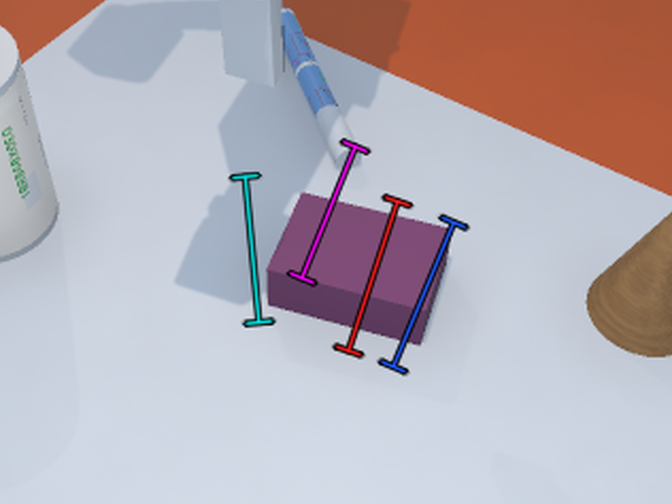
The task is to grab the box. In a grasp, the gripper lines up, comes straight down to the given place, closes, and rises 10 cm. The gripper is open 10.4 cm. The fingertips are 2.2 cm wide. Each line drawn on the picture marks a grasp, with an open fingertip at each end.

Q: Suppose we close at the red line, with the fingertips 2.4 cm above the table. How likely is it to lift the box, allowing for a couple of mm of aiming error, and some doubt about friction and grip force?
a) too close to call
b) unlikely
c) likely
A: c
